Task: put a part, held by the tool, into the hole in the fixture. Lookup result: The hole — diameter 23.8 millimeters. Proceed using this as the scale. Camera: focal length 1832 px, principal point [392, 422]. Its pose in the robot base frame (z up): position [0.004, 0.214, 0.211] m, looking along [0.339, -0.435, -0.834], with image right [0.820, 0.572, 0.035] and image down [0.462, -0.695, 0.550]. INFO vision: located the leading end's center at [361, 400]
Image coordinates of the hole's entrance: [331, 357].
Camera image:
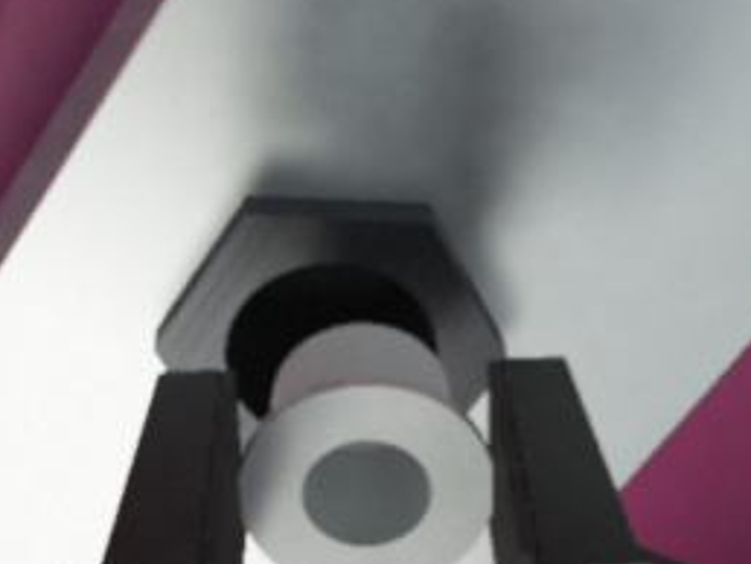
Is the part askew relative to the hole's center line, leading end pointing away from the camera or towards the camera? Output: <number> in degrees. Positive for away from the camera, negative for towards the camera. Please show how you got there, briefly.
Leading end at [361, 400]
10 mm back along its center line: [364, 453]
If it were straight, that would be at [363, 453]
The difference has a component of 0.0 px away from the camera
At about 8.16 px/mm, that's 0.0 / 8.16 = 0.0 mm
Its tail end leans asin(0.0 / 10) = 0° that way
=> 0
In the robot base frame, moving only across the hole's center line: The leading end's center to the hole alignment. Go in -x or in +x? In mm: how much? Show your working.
Move right ≈ -3.1 mm, along [0.82, 0.58, 0.00]
Move away from the camera ≈ 1.5 mm, along [0.58, -0.82, 0.00]
x: -3.1 × 0.82 + 1.5 × 0.58 = -1.7 mm
=> 1.7 mm -x
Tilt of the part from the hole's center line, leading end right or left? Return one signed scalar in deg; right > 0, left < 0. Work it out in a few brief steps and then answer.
Leading end at [361, 400]
10 mm back along its center line: [364, 453]
If it were straight, that would be at [363, 453]
The difference has a component of 1.1 px right
At about 9.9 px/mm, that's 1.1 / 9.9 = 0.1 mm
Its tail end leans asin(0.1 / 10) = 1° that way, so its leading end points left
=> -1
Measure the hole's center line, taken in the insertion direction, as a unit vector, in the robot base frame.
[0.00, 0.00, -1.00]
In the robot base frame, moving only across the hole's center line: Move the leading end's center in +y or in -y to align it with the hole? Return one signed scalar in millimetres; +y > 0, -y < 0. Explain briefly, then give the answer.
Move right ≈ -3.1 mm, along [0.82, 0.58, 0.00]
Move away from the camera ≈ 1.5 mm, along [0.58, -0.82, 0.00]
y: -3.1 × 0.58 + 1.5 × -0.82 = -3.0 mm
=> -3.0
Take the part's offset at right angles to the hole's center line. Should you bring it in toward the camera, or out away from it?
Out away from it
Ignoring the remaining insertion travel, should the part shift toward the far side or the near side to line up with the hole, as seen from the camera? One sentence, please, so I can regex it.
It should shift toward the far side.
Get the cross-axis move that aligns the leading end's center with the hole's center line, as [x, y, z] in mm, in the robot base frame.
[-1.7, -3.0, 0.0]
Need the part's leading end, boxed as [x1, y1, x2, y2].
[273, 324, 448, 472]
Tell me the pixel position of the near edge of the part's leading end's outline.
[359, 324]
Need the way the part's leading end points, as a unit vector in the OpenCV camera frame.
[-0.05, -0.55, 0.83]
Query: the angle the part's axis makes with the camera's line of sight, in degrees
33
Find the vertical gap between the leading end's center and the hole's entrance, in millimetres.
11.3
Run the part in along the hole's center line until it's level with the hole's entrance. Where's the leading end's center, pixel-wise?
[359, 345]
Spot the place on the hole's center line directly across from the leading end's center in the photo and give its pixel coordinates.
[332, 412]
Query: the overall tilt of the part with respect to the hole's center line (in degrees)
1
